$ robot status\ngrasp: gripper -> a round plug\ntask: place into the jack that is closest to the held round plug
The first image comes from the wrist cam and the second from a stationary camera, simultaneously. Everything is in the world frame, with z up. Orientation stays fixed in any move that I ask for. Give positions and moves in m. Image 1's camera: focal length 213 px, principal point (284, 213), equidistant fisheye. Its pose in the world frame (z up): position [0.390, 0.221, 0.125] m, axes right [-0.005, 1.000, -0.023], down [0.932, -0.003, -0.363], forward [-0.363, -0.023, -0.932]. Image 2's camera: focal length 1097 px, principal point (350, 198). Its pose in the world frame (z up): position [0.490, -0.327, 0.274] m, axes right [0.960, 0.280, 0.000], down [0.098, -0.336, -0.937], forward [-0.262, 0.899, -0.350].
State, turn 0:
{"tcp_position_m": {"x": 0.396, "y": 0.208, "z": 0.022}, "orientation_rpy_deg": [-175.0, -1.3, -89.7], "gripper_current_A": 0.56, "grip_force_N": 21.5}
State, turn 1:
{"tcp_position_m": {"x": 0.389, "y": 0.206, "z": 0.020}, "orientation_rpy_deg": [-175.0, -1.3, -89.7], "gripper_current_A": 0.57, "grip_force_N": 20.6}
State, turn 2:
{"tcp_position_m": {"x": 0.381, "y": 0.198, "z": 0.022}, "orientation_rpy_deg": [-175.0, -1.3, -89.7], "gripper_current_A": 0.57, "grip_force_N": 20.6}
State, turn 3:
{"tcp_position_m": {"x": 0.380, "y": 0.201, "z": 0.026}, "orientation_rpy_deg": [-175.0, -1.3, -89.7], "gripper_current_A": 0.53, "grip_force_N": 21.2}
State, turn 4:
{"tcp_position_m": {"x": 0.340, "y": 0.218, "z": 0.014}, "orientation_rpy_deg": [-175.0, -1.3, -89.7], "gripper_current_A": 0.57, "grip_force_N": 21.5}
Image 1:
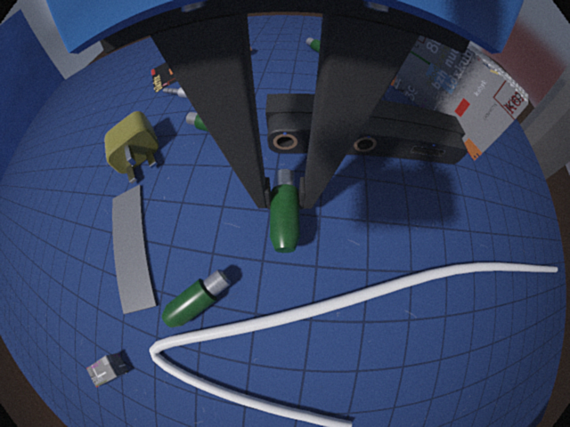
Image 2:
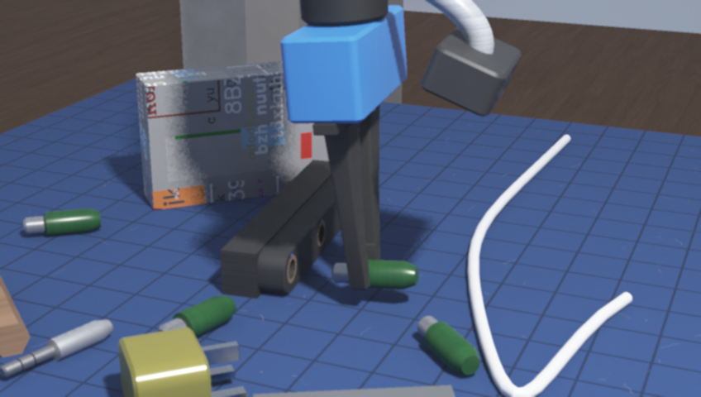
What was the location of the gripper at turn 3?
{"x": 0.380, "y": 0.201, "z": 0.026}
